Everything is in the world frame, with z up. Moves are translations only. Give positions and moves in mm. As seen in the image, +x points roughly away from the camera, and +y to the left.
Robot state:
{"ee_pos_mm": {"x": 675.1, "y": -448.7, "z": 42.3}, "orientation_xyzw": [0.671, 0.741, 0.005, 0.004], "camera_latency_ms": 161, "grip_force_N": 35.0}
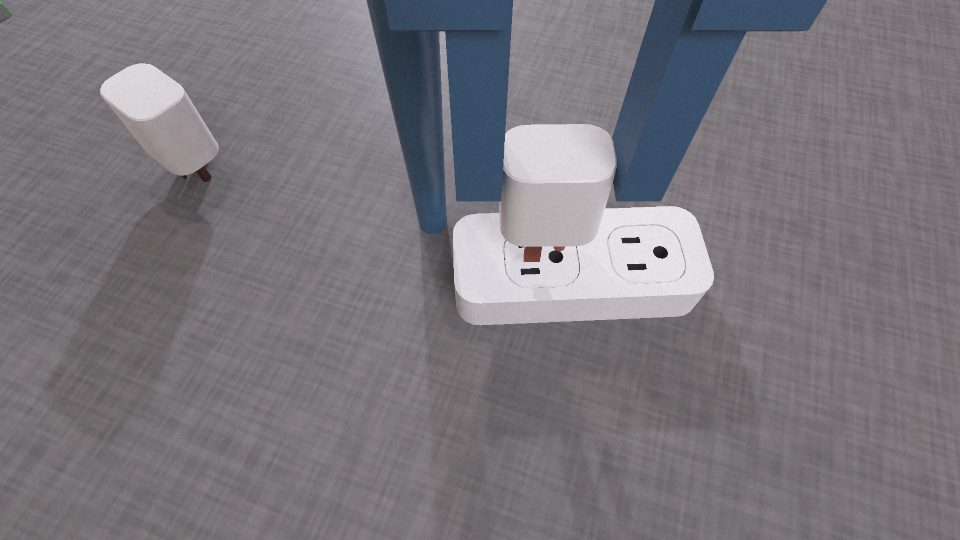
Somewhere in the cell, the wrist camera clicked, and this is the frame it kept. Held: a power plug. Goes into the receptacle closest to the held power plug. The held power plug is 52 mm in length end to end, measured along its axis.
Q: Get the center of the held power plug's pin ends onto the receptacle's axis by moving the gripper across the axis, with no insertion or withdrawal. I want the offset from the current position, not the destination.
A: {"x": 0.8, "y": 0.1, "z": 0.0}

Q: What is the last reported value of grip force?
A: 35.0 N
